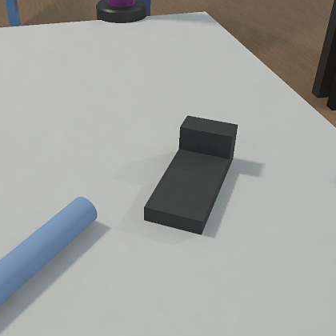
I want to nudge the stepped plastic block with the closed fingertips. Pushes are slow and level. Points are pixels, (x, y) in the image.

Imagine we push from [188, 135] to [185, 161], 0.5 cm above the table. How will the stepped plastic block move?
It slides, and turns counterclockwise by about 15° (seen from above).
